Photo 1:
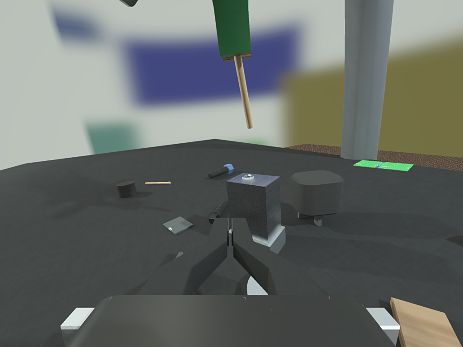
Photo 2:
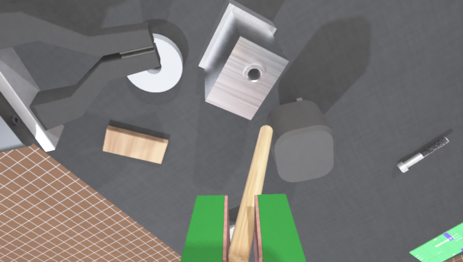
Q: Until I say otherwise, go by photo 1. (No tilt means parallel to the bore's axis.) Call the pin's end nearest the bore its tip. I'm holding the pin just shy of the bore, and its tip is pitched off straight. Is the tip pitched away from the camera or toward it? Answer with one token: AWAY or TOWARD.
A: AWAY
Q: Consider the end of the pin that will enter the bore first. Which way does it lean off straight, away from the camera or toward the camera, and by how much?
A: Away from the camera, 16°
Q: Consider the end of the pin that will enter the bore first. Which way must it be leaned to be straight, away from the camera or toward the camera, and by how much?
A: Toward the camera, 16°
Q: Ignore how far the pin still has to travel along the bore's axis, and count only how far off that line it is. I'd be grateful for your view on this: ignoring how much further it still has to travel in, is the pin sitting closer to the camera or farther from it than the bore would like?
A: closer
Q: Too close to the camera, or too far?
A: Too close.
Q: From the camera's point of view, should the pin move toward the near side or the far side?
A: Toward the far side.
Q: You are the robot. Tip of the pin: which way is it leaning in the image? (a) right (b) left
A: a
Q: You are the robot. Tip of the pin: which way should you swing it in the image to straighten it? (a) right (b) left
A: b
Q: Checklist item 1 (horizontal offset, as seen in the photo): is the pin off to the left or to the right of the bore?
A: Right
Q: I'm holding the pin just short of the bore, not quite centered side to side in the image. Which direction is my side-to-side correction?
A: Leftward.
